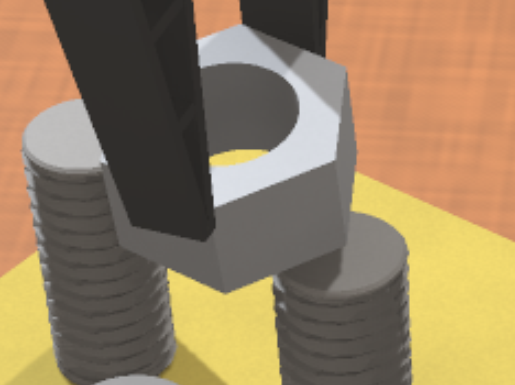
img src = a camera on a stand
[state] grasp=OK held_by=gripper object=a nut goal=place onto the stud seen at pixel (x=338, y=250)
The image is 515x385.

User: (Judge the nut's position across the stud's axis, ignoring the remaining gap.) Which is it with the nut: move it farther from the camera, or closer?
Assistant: Move it closer to the camera, 8.3 mm.
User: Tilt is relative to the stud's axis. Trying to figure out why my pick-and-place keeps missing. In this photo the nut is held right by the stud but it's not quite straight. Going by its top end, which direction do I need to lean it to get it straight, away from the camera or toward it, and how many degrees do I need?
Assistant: Away from the camera, 8°
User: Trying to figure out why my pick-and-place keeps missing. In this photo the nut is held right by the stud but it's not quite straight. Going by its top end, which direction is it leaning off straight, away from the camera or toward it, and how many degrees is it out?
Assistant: Toward the camera, 8°
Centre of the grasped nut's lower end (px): (240, 199)
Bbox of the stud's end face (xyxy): [274, 210, 402, 290]
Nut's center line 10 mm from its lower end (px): (231, 149)
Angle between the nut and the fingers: 6°
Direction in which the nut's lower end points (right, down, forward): [0.05, 0.68, 0.73]
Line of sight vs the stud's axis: 51°
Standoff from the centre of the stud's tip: 0.0039 m
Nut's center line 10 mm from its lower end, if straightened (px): (235, 143)
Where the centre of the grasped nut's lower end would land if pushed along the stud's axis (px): (242, 221)
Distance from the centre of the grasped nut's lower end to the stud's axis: 0.0157 m
